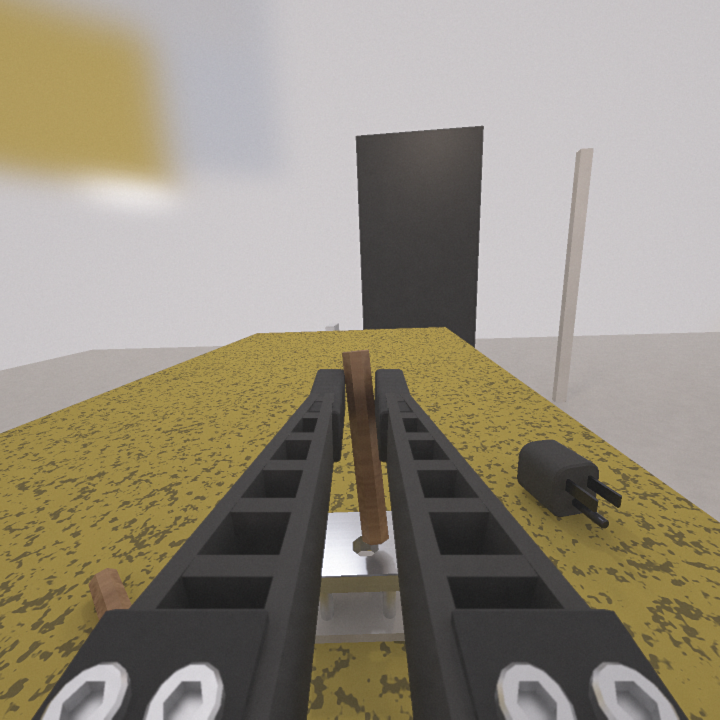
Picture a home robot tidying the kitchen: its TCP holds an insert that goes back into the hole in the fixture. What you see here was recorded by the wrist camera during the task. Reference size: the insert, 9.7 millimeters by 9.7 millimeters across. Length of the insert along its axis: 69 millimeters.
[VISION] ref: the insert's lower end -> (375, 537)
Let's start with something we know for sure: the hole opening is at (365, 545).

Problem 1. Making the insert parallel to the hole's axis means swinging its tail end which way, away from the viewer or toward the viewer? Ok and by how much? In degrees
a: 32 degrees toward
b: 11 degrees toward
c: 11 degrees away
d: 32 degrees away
b
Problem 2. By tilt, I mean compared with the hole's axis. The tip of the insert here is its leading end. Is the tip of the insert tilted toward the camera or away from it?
toward
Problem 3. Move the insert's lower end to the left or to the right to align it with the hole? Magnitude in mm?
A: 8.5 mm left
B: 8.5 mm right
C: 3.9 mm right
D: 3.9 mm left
D
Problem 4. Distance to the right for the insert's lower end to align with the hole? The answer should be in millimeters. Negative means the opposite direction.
-3.9
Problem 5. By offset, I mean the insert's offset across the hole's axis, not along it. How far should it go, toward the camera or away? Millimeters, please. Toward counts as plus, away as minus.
-2.8 mm
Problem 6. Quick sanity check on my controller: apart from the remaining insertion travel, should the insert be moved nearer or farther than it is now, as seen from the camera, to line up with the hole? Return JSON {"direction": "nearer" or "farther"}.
{"direction": "farther"}
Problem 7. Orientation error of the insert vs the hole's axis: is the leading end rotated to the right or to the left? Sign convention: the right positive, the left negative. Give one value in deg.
4
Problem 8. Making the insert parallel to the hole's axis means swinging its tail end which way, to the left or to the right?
right
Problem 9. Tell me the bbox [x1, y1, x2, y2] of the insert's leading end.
[362, 529, 389, 545]
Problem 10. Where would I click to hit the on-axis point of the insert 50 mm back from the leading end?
(361, 403)
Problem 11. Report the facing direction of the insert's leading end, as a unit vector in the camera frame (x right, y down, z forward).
[0.11, 0.99, 0.03]
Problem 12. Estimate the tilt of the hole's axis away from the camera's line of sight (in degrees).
47 degrees
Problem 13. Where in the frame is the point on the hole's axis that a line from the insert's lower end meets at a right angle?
(364, 532)
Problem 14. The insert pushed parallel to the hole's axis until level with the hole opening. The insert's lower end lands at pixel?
(376, 551)
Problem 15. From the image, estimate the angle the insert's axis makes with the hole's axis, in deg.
12 degrees
